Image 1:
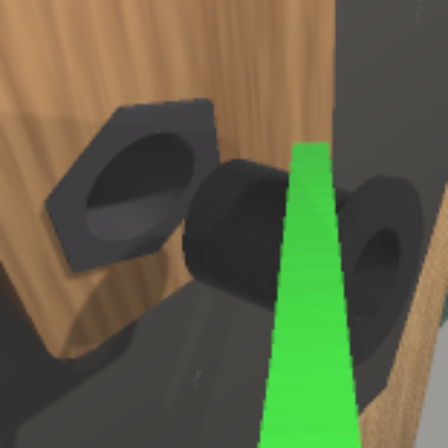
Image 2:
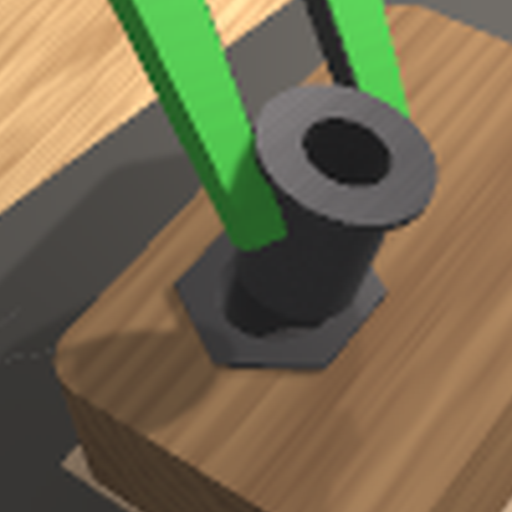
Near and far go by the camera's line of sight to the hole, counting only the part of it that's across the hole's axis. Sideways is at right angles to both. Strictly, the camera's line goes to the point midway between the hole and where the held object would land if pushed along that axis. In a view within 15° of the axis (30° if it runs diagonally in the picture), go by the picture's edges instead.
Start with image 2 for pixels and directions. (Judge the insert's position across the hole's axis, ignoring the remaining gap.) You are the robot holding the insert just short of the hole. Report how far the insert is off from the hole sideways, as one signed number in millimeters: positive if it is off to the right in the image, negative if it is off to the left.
+3 mm

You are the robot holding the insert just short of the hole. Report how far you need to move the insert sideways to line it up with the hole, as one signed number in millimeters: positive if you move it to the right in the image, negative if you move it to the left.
-3 mm

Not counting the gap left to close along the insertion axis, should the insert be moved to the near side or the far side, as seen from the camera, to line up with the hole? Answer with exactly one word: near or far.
far

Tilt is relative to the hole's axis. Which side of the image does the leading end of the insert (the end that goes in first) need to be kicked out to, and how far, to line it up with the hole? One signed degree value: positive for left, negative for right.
-21°
